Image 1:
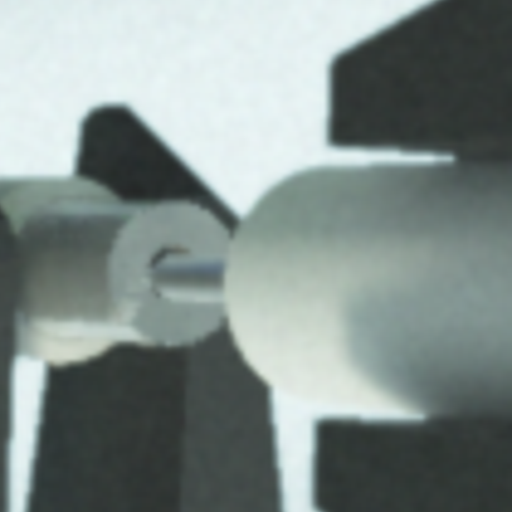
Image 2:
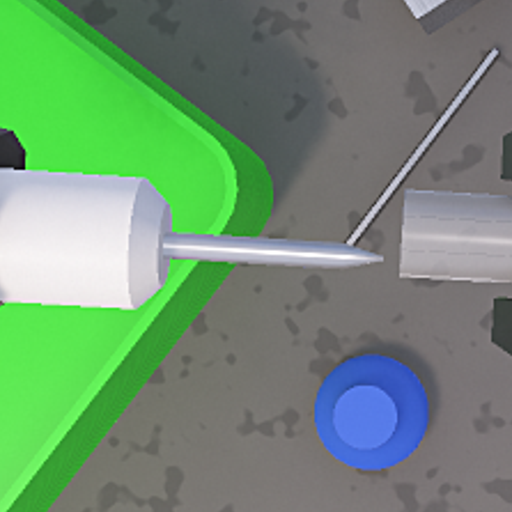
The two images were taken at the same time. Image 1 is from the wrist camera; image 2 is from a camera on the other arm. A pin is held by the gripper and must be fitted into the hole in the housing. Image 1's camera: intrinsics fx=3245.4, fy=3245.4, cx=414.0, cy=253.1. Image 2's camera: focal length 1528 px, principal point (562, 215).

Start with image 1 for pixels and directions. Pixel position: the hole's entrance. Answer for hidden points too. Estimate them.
(174, 273)
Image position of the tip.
(146, 276)
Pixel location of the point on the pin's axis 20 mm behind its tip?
(331, 283)
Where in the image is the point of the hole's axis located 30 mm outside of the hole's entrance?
(466, 285)
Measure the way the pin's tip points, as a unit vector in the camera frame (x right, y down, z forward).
[-0.49, -0.01, 0.87]
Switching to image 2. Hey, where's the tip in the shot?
(383, 258)
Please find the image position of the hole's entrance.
(402, 232)
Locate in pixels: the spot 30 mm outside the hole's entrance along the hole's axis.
(40, 211)
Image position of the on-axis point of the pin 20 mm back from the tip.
(143, 243)
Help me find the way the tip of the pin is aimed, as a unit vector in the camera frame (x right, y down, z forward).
[0.99, 0.06, 0.09]
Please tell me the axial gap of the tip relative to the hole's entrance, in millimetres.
1 mm
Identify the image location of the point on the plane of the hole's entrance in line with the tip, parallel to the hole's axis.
(400, 259)
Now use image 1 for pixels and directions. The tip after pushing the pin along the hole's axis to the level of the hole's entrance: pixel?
(134, 275)
